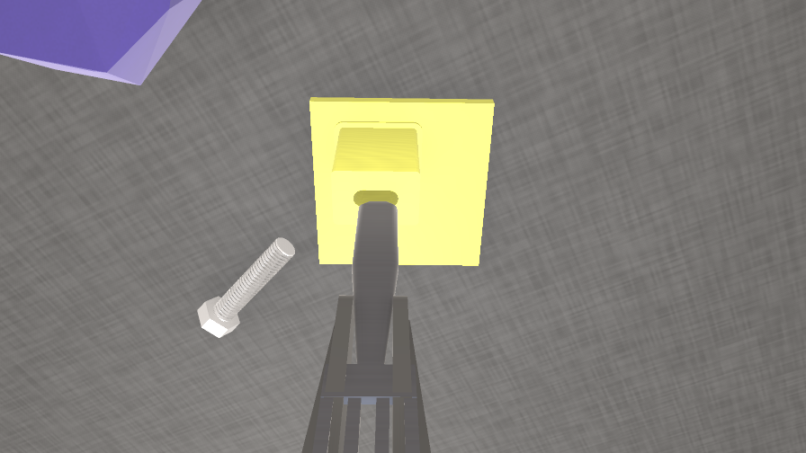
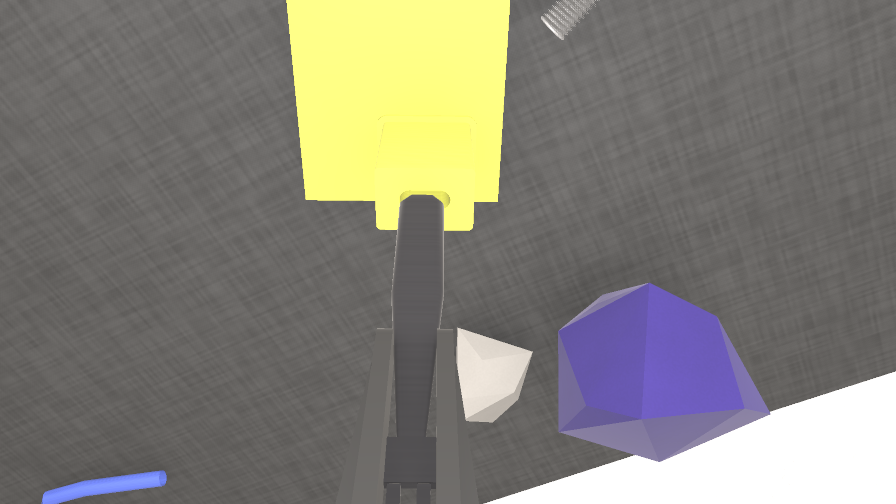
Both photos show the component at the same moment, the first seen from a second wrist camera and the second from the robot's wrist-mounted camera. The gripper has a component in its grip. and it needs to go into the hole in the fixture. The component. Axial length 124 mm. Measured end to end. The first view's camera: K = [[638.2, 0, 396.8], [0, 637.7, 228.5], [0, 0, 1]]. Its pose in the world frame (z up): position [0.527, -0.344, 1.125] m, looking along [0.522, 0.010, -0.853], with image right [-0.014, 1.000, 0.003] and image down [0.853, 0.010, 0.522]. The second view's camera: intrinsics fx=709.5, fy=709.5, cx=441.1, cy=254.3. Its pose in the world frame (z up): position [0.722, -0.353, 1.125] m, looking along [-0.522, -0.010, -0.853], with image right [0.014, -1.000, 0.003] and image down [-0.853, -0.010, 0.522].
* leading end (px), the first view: (378, 204)
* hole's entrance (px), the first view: (375, 198)
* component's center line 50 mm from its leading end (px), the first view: (374, 281)
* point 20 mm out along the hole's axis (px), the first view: (374, 230)
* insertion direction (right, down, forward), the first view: [0.00, -0.52, 0.85]
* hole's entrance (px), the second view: (424, 200)
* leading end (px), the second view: (421, 198)
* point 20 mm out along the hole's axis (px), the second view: (423, 234)
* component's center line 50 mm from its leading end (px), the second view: (416, 315)
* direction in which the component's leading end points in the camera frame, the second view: [0.00, -0.61, 0.79]
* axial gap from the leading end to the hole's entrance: 1.5 mm
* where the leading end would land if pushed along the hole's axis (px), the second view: (422, 195)
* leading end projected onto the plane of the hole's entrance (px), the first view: (378, 202)
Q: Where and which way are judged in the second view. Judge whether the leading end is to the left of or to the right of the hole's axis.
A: left
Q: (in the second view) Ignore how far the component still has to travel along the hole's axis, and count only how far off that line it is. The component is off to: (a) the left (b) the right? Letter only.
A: a
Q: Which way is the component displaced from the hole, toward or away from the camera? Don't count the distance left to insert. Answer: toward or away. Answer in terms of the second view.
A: toward
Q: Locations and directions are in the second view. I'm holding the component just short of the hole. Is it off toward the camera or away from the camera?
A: It's off toward the camera.
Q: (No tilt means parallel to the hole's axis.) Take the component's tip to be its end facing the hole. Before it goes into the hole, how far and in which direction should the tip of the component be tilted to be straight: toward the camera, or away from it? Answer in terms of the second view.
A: 6° away from the camera
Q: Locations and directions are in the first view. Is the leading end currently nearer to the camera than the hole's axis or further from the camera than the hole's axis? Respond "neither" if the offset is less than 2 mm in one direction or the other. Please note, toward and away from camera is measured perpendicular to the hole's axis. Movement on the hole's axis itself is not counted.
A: neither
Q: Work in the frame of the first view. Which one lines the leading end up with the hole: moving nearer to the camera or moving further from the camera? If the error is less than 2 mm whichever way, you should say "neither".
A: neither
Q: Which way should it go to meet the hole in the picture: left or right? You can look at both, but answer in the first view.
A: Left
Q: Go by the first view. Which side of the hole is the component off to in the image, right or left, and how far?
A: Right, 0.9 mm
